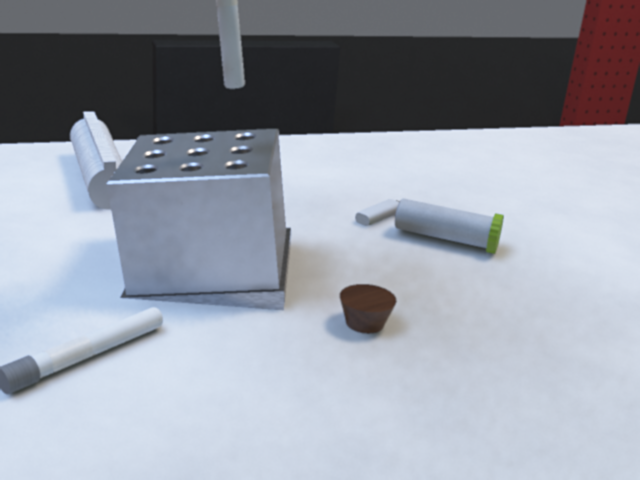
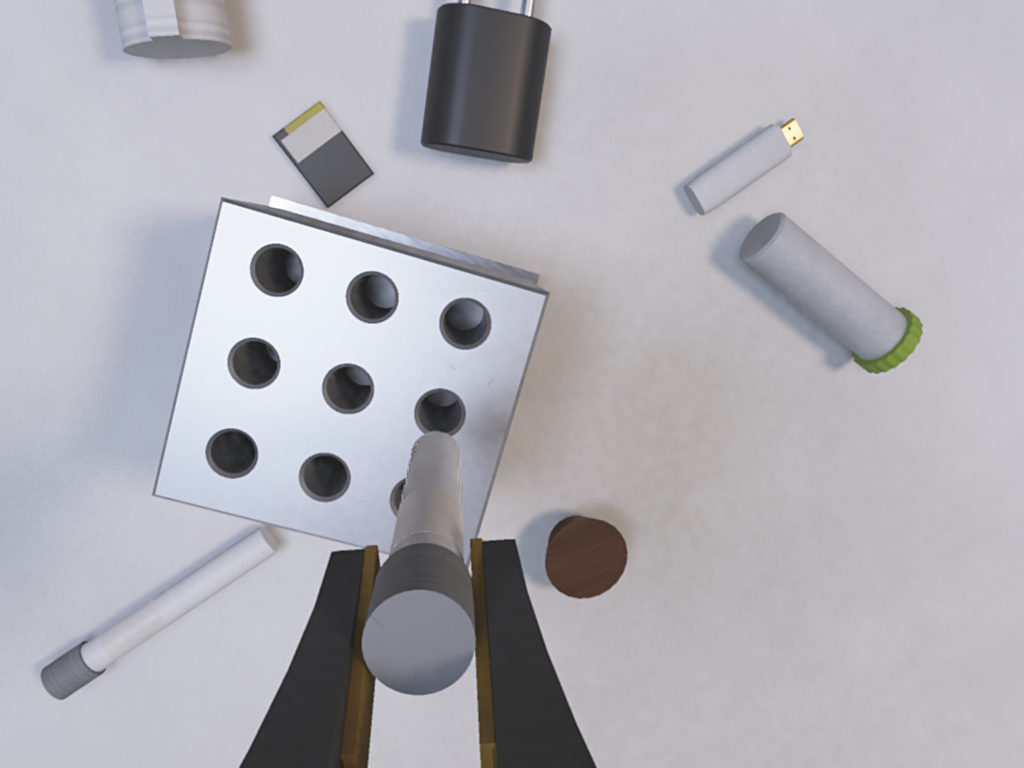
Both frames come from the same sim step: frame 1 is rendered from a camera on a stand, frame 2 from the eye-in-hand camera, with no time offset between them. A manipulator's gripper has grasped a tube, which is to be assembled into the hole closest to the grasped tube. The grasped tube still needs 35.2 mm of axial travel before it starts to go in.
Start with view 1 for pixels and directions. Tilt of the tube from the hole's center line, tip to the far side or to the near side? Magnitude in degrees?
0°

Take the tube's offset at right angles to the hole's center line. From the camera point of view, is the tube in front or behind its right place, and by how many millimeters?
In front, 1.2 mm

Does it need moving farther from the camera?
Yes.
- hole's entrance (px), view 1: (240, 150)
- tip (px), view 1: (234, 86)
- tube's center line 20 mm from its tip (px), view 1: (231, 47)
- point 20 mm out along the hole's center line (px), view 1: (237, 114)
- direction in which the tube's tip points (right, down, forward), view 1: [0.05, 0.90, 0.43]
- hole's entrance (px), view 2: (439, 413)
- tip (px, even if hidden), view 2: (436, 454)
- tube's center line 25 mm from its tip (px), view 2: (432, 489)
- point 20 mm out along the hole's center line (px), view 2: (437, 432)
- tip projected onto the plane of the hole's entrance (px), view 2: (439, 418)
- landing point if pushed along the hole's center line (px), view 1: (241, 150)
